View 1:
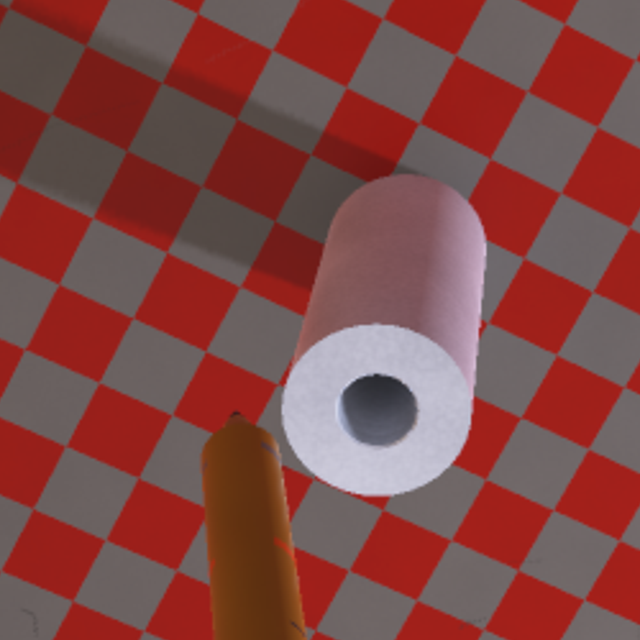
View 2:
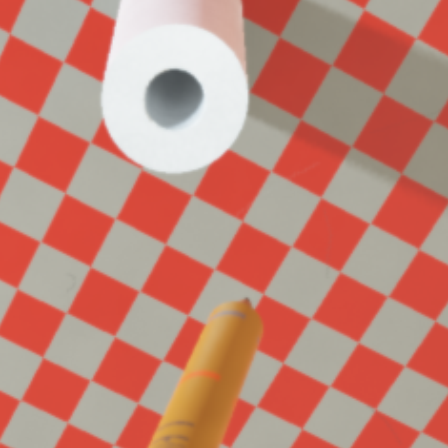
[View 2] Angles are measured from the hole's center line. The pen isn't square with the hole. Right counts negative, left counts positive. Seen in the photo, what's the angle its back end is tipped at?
10°
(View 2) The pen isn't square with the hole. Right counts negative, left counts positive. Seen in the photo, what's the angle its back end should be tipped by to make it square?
-10°
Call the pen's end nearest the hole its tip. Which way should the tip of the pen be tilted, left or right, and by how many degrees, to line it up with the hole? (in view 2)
Left, 10 degrees
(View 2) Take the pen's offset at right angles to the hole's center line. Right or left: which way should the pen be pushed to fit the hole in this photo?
It should be pushed to the left.
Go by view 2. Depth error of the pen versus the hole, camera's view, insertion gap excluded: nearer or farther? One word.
farther
